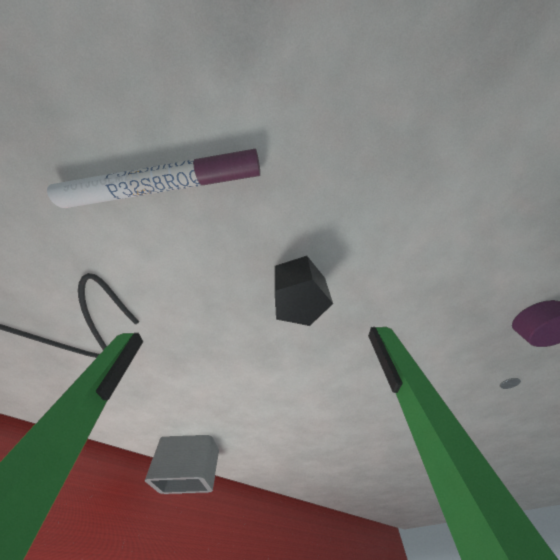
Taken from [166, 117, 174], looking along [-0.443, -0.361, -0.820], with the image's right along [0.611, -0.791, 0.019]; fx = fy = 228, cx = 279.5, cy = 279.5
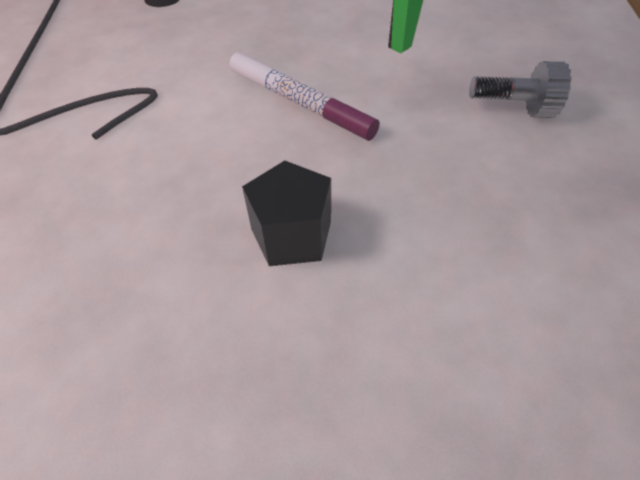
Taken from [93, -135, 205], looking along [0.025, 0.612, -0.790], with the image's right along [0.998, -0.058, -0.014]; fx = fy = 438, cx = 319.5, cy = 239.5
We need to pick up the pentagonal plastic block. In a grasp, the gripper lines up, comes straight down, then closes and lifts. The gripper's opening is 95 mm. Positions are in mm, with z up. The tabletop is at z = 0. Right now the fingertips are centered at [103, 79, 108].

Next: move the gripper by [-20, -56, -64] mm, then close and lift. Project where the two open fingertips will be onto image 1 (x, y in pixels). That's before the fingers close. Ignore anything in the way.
[245, 315] and [367, 312]

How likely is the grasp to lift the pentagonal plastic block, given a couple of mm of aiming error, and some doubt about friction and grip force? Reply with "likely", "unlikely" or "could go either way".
unlikely

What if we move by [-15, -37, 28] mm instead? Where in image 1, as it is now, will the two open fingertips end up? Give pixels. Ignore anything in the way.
[189, 447] and [421, 440]
